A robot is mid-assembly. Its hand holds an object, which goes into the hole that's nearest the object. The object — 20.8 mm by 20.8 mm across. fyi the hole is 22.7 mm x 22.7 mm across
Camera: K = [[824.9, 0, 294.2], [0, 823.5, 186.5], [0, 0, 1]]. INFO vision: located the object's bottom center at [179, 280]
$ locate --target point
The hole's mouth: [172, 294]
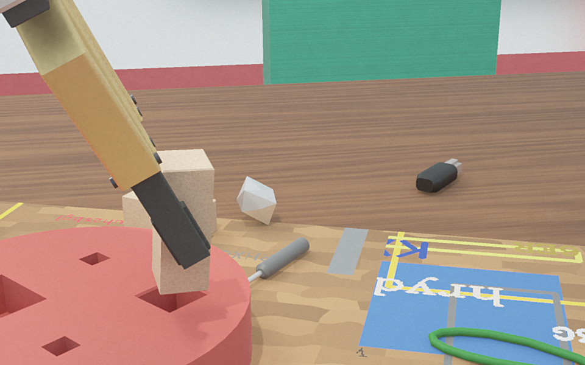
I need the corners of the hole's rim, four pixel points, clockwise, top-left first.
[136, 295], [175, 278], [208, 293], [169, 311]
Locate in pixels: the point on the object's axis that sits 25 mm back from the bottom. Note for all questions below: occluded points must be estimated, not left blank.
[181, 229]
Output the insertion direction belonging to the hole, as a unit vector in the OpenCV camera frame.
[0.01, 0.94, 0.34]
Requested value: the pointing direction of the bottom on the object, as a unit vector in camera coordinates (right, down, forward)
[-0.08, 0.90, 0.42]
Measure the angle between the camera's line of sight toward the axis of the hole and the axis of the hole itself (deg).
62.9
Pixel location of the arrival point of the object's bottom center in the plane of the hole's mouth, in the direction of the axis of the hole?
[181, 306]
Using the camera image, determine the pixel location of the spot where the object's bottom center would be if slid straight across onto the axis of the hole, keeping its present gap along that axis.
[171, 268]
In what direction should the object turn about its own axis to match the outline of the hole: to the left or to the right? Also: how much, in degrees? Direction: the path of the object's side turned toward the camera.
30.6 degrees right
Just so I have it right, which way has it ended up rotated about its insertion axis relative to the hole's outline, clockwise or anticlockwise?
Clockwise
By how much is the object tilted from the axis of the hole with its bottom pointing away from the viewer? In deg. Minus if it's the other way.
5.6
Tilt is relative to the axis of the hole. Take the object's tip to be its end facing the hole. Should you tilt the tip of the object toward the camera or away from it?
toward
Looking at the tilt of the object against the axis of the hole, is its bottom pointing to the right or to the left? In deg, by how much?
4.5 degrees left
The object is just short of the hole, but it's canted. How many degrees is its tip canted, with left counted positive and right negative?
+4.5°
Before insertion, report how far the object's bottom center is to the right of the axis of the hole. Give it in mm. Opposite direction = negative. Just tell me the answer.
3.6
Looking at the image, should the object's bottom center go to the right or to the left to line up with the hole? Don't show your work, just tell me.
Left
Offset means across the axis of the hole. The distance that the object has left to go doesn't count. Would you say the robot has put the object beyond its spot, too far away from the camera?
No
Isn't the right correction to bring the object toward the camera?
No
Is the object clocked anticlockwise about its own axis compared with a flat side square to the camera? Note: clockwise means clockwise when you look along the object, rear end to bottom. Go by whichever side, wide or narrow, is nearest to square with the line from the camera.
Yes
